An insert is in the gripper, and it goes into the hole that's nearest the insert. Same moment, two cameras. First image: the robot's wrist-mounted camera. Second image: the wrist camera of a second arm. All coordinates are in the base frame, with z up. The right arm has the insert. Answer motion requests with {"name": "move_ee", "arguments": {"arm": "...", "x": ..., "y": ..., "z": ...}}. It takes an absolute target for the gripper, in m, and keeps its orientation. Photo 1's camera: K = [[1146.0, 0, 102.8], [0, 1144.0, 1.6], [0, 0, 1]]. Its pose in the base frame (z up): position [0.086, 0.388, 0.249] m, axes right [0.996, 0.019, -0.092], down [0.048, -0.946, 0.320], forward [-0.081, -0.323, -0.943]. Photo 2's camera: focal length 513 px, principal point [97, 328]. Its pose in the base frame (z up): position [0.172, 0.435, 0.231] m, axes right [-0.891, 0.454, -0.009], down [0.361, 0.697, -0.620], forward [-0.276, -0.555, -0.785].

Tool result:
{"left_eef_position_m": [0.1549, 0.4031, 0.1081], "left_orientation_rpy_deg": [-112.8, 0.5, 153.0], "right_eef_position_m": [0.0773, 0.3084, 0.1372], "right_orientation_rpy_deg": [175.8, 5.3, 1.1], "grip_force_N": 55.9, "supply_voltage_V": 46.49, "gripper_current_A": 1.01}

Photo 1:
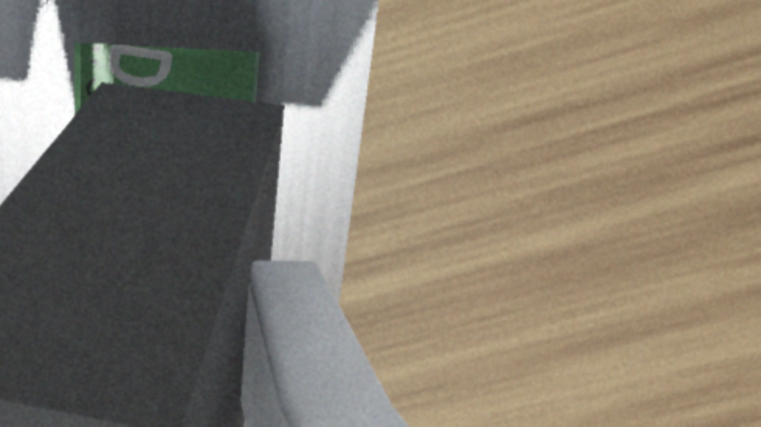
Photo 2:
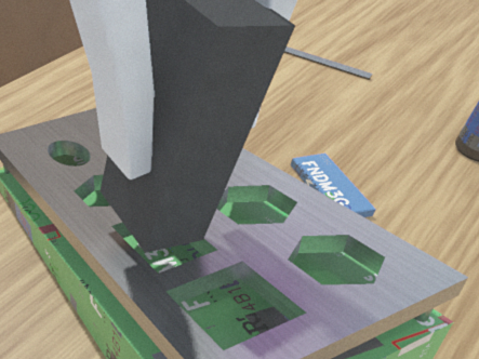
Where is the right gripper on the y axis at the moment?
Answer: 0.3084
